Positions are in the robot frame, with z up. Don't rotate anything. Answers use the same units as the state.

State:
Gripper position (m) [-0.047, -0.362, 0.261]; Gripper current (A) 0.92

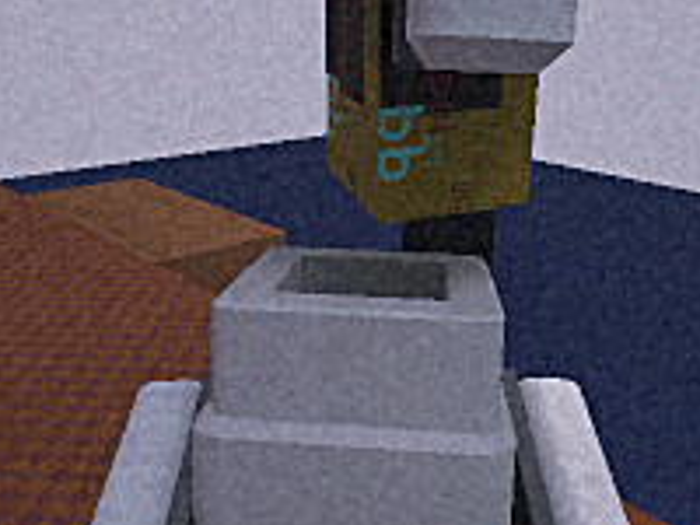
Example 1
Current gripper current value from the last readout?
0.92 A

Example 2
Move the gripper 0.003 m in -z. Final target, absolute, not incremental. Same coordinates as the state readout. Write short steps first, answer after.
Now at [-0.047, -0.362, 0.261]
Move by [0.000, 0.000, -0.003]
x: -0.047 + 0.000 = -0.047
y: -0.362 + 0.000 = -0.362
z: 0.261 - 0.003 = 0.258
Answer: [-0.047, -0.362, 0.258]
